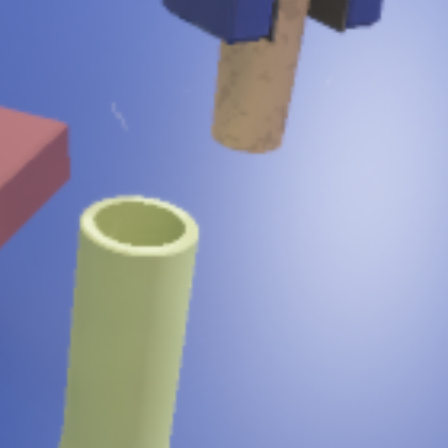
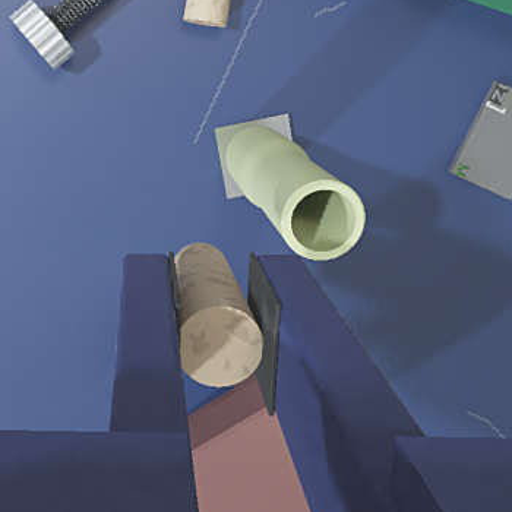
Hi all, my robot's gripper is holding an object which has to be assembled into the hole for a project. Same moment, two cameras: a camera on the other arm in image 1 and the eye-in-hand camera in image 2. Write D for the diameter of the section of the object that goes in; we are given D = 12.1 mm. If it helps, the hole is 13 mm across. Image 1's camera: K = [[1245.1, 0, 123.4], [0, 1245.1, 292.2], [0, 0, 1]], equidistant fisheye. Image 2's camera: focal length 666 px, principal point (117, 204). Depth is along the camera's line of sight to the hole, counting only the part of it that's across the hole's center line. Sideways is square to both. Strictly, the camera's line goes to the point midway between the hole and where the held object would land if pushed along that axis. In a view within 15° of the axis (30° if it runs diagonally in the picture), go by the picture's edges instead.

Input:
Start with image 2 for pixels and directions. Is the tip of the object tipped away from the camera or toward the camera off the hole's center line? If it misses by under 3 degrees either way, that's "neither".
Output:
neither
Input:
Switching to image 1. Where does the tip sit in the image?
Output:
(246, 137)
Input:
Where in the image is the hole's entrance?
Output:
(139, 223)
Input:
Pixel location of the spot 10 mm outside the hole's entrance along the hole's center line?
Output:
(146, 159)
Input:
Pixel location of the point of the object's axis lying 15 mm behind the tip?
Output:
(260, 46)
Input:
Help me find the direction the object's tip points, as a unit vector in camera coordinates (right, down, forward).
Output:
[-0.09, 0.84, 0.53]
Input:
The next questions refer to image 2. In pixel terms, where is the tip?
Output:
(199, 269)
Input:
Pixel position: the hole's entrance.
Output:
(323, 221)
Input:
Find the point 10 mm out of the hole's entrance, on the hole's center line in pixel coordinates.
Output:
(337, 234)
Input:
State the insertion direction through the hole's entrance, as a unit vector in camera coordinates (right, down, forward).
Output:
[0.04, -0.23, 0.97]
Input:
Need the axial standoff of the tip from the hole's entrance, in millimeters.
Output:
5.1 mm
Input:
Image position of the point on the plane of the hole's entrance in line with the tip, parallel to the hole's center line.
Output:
(197, 261)
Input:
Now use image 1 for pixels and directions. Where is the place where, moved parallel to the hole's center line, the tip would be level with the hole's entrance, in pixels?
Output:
(242, 167)
